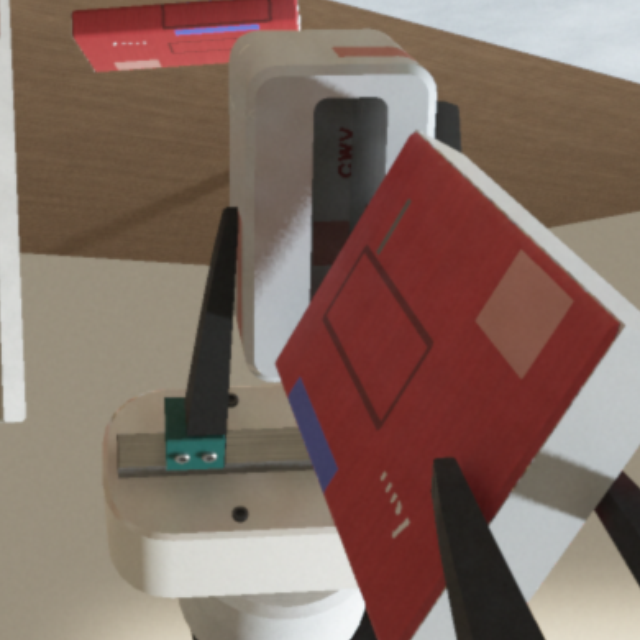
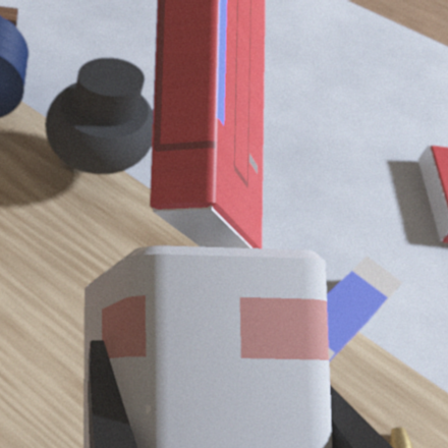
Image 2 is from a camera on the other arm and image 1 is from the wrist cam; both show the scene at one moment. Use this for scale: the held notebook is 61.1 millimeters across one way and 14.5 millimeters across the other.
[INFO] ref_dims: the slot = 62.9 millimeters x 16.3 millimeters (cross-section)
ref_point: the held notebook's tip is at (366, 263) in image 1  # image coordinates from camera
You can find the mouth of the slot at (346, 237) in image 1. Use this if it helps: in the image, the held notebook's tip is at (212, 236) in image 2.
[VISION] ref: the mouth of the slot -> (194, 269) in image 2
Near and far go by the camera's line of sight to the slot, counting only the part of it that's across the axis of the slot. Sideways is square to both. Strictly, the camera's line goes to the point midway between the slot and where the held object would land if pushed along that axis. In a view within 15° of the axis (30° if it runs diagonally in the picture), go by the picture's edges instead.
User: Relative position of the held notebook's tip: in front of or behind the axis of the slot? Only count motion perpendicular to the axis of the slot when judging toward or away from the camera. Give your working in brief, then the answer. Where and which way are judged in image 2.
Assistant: Image 2: tip at (212, 236), slot at (194, 269)
Image 1: tip at (366, 263), slot at (346, 237)
Let g be the gap along the axis, d the offset away from image 2's camera, and s the offset to the right in image 2
s ≈ 4.2 mm
In image 2 it looks 8.0 mm out along the axis: 0.99 g - 0.13 d = 8.0
In image 1 it looks 1.3 mm across the axis (right is positive): 0.69 d + 0.72 s = 1.3
Solving: g = 7.8 mm, d = -2.5 mm
Final answer: in front
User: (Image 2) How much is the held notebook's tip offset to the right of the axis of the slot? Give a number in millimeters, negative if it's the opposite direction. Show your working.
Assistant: Tip at (212, 236), slot at (194, 269)
Gap along the axis ≈ 7.7 mm
Pushed straight in, it lands at (212, 268)
Its miss has a component of 17.8 px to the right
Scale that way ≈ 4.23 px/mm
Offset = 17.8 / 4.23 = 4.2 mm
Final answer: 4.2
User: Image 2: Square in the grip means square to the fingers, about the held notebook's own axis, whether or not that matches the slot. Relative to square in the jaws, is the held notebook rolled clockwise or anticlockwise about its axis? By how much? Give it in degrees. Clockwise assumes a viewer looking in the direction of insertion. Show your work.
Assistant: Across its tip, its midline runs from (186, 236) to (238, 235)
Square in the fingers, that would run from (186, 234) to (237, 238)
So it's rolled about 29° clockwise
Final answer: clockwise, 29 deg
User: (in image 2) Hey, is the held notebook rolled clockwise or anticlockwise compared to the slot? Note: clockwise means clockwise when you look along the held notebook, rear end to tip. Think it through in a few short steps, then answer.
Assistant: Across its tip, its midline runs from (186, 236) to (238, 235)
Matched to the slot, that would run from (186, 234) to (237, 238)
So it's rolled about 29° clockwise
Final answer: clockwise
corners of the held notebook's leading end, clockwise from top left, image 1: (414, 130), (462, 157), (322, 386), (275, 365)
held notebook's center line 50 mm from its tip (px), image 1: (425, 353)
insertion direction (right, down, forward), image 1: [-0.09, -0.39, 0.92]
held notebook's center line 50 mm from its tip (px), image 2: (216, 40)
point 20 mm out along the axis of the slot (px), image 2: (193, 189)
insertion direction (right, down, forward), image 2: [-0.02, 0.99, -0.15]
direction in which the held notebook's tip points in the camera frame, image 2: [-0.06, 0.99, -0.15]
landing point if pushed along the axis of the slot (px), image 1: (360, 252)
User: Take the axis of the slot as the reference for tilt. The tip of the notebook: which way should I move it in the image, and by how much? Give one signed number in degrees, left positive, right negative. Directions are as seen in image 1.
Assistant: -2°
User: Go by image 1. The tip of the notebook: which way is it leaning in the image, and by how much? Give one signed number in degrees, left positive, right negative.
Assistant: 2°
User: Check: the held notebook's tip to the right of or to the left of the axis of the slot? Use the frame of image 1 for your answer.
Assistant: right
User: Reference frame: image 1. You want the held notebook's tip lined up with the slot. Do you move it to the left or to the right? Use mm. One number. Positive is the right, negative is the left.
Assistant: -1.3
